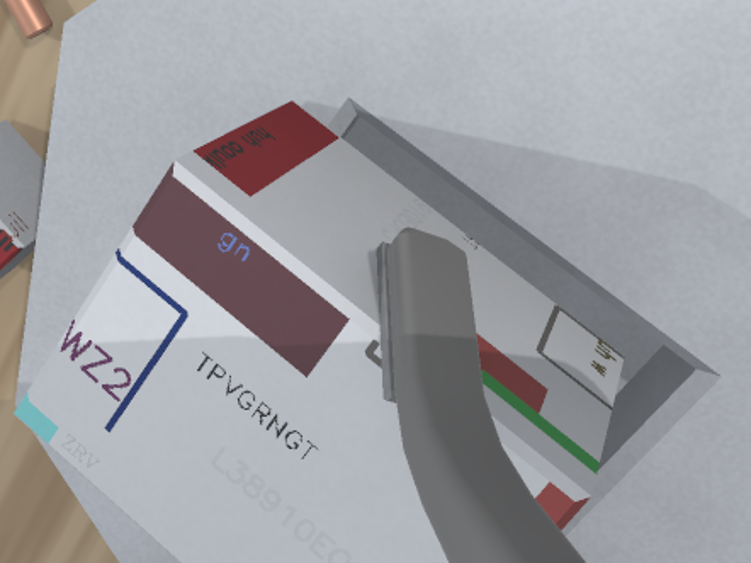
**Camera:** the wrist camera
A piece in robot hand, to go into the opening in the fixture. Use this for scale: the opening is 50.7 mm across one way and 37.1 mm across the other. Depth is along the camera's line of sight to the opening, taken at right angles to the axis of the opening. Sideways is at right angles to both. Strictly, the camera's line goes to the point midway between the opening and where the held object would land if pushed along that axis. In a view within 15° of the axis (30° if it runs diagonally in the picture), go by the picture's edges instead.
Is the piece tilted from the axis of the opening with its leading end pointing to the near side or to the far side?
Far side
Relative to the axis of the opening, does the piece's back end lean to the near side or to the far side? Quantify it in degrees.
Near side, 4°
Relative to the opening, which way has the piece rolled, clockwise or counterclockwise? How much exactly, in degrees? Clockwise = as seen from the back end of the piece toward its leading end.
Counterclockwise, 2°
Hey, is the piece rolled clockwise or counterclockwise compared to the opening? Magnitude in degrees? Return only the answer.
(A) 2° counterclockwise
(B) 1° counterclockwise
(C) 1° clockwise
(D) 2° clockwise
A
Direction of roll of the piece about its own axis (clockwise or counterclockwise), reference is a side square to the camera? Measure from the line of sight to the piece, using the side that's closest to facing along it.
Counterclockwise
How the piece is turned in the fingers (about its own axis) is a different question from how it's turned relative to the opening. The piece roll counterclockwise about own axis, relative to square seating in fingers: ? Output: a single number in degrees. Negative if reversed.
1
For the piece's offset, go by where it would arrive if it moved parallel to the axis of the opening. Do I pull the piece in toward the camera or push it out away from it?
Push it out away from the camera, 1 mm.
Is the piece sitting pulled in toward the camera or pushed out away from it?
Pulled in toward the camera, 1 mm.
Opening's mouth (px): [434, 351]
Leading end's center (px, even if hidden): [374, 328]
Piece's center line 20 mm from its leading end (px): [320, 396]
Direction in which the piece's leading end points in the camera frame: [0.33, -0.14, 0.93]
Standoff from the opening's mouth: 3 mm
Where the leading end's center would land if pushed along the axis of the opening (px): [380, 316]
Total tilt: 6°
